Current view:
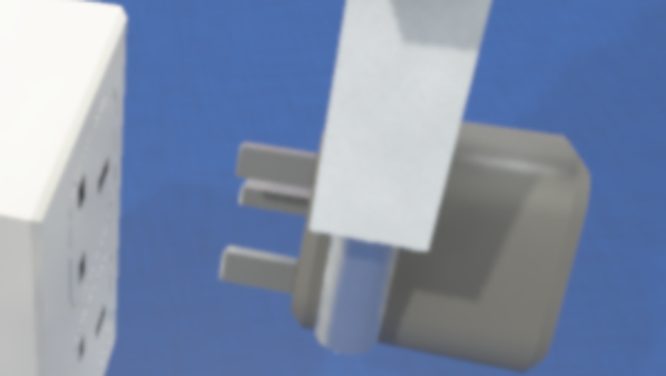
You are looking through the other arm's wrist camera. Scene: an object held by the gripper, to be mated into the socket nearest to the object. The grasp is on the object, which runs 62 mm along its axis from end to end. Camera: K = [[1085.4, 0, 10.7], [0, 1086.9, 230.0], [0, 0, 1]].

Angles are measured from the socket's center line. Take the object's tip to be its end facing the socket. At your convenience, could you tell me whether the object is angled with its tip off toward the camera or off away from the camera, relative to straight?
Away
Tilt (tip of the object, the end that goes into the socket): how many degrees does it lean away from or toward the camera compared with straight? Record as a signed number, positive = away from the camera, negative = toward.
3°
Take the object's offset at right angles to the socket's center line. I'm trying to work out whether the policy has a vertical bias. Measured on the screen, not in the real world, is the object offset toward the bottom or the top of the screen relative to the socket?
Top
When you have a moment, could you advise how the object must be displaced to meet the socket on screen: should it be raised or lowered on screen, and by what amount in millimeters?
Lowered, 6 mm
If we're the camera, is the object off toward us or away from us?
away from us
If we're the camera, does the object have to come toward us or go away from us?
toward us
